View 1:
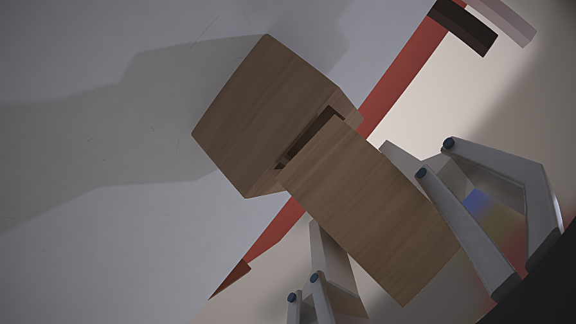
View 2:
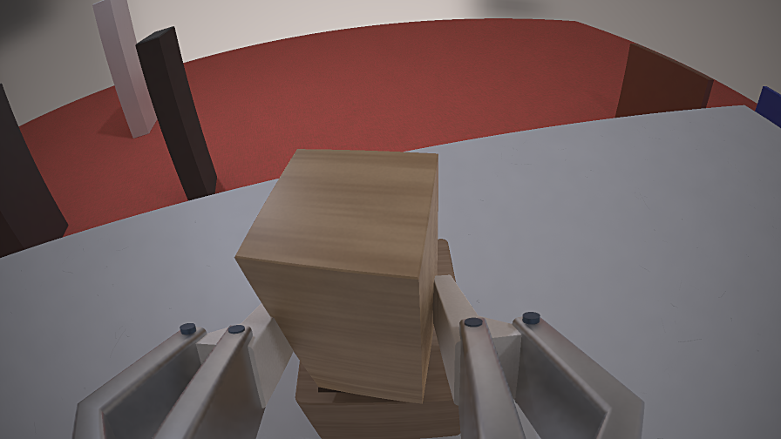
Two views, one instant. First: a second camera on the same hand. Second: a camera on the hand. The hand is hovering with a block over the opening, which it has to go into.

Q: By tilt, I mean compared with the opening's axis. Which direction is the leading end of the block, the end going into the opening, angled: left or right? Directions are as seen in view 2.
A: right
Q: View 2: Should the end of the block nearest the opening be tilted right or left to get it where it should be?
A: left
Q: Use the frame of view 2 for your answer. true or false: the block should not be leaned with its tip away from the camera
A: true
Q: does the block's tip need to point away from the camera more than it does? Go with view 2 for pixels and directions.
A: no
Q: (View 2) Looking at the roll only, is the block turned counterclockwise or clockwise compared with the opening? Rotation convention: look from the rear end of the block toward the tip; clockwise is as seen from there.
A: clockwise
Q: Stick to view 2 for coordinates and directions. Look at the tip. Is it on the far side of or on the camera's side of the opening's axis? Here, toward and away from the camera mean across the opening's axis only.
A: camera's side
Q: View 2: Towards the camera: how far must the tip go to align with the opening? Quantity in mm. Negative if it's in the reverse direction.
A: -7
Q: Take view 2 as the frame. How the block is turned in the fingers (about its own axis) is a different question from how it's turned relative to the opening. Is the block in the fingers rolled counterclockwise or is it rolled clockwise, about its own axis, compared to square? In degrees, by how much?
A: clockwise, 12 degrees
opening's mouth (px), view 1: x=313, y=141
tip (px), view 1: x=314, y=156
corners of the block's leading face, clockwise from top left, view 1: x=334, y=113, x=345, y=140, x=298, y=190, x=274, y=177
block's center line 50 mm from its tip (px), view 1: x=379, y=217
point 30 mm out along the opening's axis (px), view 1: x=349, y=176
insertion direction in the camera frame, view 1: [-0.67, -0.68, 0.29]
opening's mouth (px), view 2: x=369, y=348
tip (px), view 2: x=379, y=350
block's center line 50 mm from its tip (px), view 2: x=363, y=286
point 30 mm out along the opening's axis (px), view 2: x=362, y=310
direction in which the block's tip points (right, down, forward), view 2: [0.08, 0.70, 0.71]
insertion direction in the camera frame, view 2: [0.05, 0.77, 0.64]
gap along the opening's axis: 8 mm
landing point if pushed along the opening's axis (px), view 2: x=380, y=359
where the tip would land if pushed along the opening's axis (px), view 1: x=304, y=147
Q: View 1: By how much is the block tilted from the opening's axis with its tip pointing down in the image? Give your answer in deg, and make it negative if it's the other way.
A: 1
